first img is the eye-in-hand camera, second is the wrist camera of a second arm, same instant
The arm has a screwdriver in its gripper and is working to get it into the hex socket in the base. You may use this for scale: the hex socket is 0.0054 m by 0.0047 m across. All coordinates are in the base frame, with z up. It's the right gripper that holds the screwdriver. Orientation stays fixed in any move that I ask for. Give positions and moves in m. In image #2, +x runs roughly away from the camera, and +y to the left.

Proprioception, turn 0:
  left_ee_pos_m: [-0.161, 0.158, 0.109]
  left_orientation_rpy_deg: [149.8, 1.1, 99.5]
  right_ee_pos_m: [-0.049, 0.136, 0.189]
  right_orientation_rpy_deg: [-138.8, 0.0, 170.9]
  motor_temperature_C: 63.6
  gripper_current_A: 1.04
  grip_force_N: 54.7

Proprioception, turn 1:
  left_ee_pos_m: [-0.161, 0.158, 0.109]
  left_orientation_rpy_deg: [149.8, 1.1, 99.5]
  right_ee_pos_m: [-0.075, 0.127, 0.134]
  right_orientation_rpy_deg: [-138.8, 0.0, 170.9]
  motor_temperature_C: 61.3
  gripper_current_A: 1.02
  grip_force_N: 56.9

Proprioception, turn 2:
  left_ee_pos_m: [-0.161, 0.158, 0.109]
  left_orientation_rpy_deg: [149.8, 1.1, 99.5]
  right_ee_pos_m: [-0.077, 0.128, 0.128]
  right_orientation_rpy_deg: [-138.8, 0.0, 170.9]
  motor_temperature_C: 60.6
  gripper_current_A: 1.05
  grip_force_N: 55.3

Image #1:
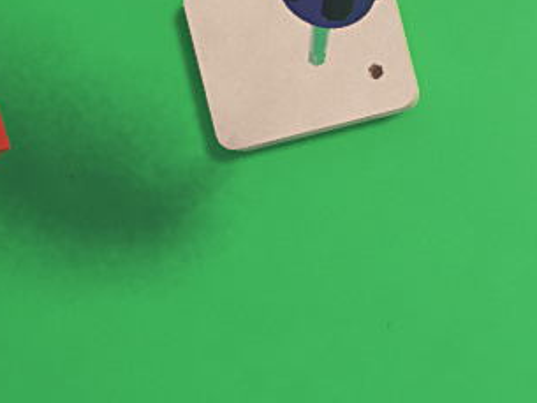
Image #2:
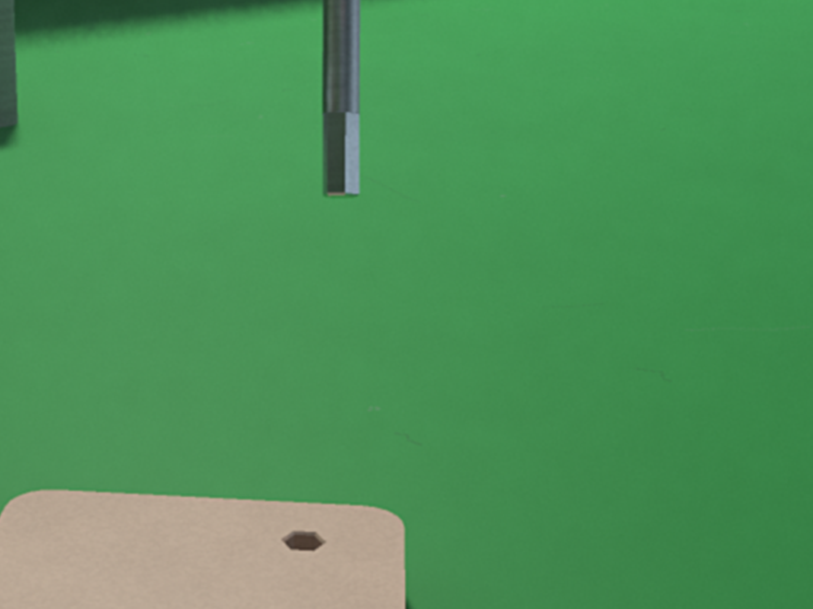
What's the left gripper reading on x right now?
-0.161 m
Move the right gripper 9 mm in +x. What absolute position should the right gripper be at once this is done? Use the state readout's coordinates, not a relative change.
[-0.068, 0.128, 0.128]
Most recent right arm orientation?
[-138.8, 0.0, 170.9]
